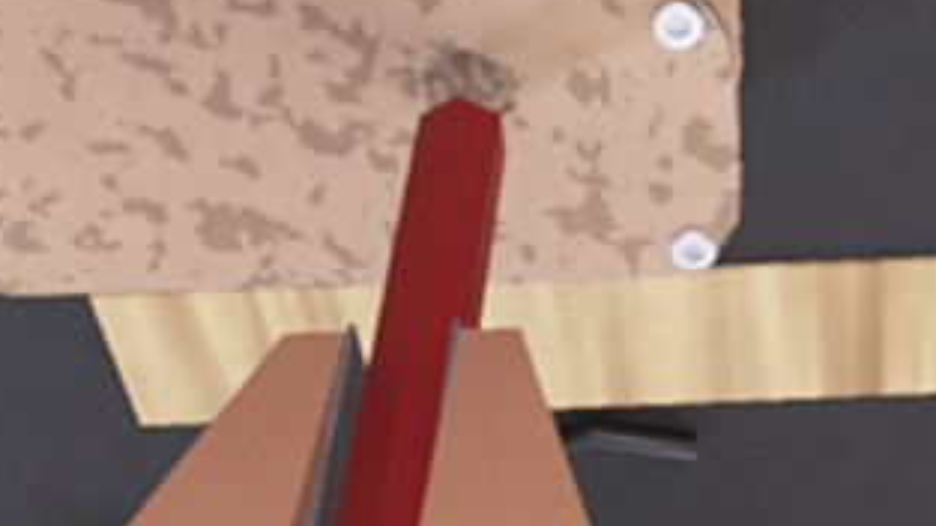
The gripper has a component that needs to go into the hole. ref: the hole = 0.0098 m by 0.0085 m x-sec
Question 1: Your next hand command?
It's lined up and straight, so slide it straight in.
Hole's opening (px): (470, 91)
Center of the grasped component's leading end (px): (463, 133)
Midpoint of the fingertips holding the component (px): (416, 371)
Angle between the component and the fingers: 1°
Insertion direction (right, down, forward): [-0.02, -0.71, 0.70]
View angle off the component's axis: 37°
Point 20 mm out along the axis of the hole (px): (449, 212)
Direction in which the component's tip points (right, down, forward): [-0.02, -0.71, 0.70]
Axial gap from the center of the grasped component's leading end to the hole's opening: 7 mm
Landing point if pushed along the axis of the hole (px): (470, 91)
